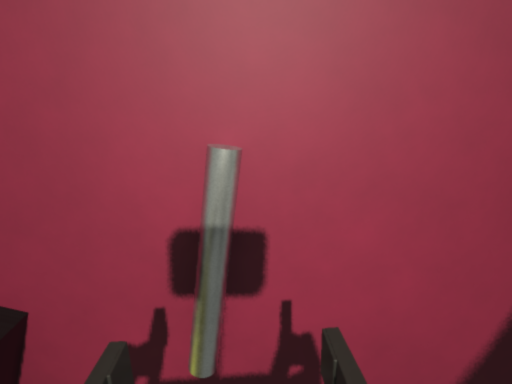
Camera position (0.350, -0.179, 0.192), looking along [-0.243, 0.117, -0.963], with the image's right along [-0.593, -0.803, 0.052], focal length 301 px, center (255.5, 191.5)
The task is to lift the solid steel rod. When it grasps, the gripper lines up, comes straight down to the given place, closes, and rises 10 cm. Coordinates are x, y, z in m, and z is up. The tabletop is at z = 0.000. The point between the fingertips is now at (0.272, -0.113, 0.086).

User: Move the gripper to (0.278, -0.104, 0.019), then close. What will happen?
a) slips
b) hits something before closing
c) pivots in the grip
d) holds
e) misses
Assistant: a

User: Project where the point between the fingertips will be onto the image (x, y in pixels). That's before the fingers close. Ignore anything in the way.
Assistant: (214, 274)

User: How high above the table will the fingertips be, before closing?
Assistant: 0.019 m
